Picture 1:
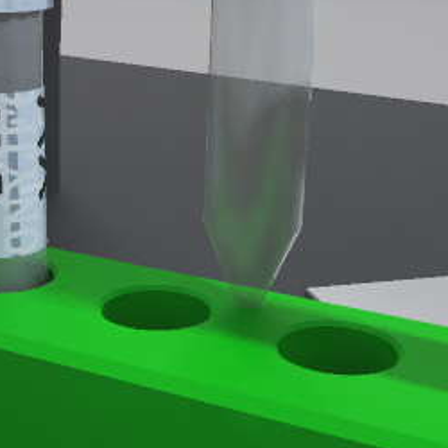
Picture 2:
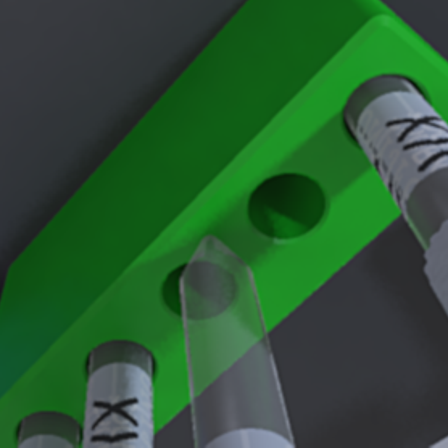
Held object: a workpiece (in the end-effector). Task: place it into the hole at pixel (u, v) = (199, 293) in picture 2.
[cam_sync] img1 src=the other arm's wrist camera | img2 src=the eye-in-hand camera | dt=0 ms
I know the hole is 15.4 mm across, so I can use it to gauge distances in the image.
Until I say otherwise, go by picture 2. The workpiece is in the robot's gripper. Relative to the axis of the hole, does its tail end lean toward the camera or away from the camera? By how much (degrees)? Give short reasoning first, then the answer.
If it were straight, the workpiece would be seen about 38° from end-on
It's seen about 37° from end-on
Its tail end leans 38 - 37 = 1° toward the camera, so its leading end points away from the camera
=> 1° toward
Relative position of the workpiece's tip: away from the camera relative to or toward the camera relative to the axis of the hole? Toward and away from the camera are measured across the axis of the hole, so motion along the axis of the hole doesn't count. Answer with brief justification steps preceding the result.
Picture 2: leading end at [209, 242], hole at [199, 293]
Picture 1: leading end at [248, 304], hole at [156, 306]
Let g be the gap along the axis, d the offset away from picture 2's camera, and s the offset to the right in picture 2
s ≈ 3.5 mm
In picture 2 it looks -9.3 mm out along the axis: 0.66 g + 0.75 d - 0.01 s = -9.3
In picture 1 it looks 0.4 mm out along the axis: 0.92 g - 0.13 d - 0.36 s = 0.4
Solving: g = 0.1 mm, d = -12.4 mm
=> toward
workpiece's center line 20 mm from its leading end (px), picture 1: [255, 167]
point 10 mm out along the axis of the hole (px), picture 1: [157, 238]
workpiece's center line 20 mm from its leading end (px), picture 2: [222, 314]
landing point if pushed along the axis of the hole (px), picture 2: [209, 241]
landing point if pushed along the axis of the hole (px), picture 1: [248, 305]
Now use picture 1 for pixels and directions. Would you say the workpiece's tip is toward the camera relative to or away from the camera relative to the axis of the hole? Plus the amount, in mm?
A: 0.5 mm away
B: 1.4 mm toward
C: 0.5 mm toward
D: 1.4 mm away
D
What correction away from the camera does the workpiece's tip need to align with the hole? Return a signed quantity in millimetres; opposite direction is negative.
-1.4
